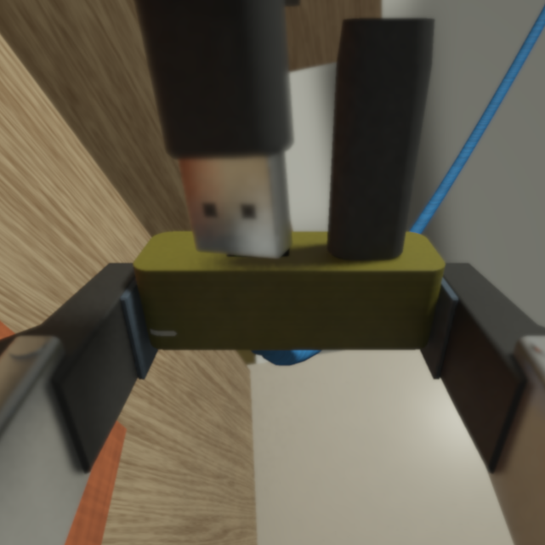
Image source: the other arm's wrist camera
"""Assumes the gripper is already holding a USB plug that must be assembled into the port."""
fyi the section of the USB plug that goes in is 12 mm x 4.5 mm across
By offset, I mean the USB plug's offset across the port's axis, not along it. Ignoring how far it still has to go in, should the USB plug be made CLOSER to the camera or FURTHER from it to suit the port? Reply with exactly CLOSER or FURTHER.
FURTHER
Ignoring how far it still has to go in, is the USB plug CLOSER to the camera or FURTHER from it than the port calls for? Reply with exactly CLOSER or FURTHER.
CLOSER
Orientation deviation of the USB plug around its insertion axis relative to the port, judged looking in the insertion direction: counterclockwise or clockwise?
clockwise
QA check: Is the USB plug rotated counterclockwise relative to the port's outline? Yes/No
No
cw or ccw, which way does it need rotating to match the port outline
ccw
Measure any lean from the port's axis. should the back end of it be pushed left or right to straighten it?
right
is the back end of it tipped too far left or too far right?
left
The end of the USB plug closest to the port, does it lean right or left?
It leans right.
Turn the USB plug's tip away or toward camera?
away
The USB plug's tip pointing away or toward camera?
toward
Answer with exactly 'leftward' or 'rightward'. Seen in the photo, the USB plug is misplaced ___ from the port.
leftward
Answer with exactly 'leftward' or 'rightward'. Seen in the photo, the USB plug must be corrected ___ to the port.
rightward
